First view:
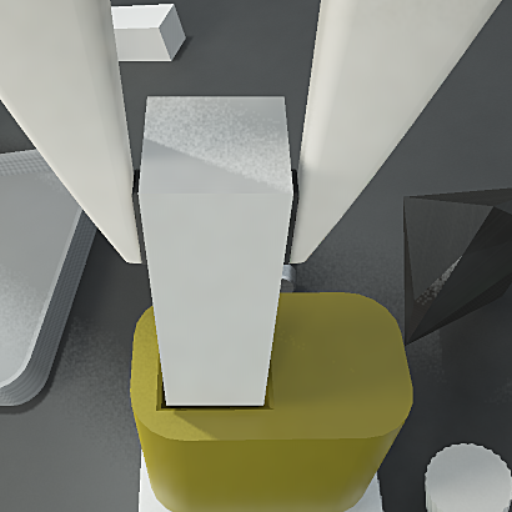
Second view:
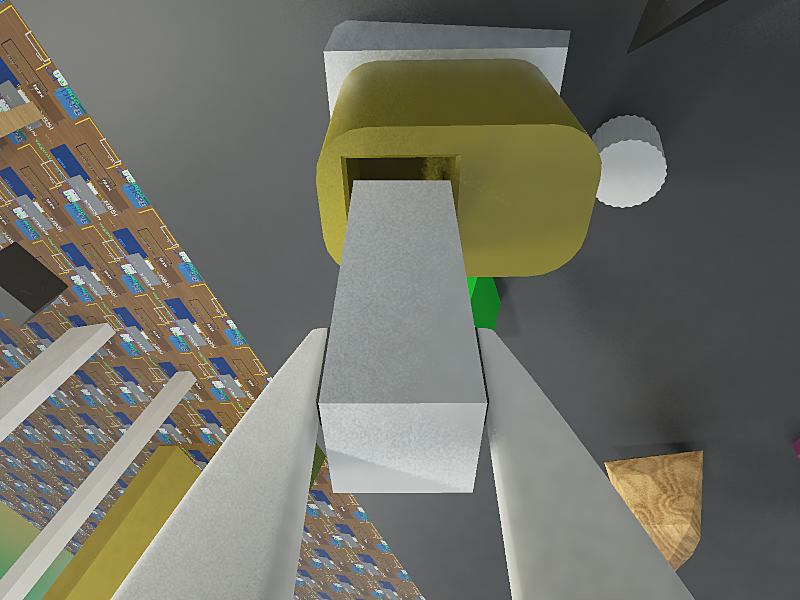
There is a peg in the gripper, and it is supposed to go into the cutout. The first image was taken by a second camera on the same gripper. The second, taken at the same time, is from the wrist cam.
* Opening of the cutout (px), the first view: [214, 359]
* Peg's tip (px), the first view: [215, 363]
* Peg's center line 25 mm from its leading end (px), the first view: [215, 296]
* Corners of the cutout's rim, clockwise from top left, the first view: [164, 318], [263, 316], [269, 405], [160, 406]
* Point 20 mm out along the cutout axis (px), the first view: [214, 308]
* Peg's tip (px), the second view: [402, 222]
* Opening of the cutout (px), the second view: [401, 208]
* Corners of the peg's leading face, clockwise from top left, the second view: [353, 180], [450, 180], [445, 259], [359, 259]
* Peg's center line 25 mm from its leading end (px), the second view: [402, 289]
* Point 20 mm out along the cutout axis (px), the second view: [401, 257]
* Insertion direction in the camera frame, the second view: [0.00, -0.63, 0.77]
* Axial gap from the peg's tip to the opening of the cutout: 2.2 mm
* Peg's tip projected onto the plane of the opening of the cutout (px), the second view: [402, 217]
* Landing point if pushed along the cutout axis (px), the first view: [215, 368]

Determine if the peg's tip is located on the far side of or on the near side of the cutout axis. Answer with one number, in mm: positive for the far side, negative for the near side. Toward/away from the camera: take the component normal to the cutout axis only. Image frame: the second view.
2.4
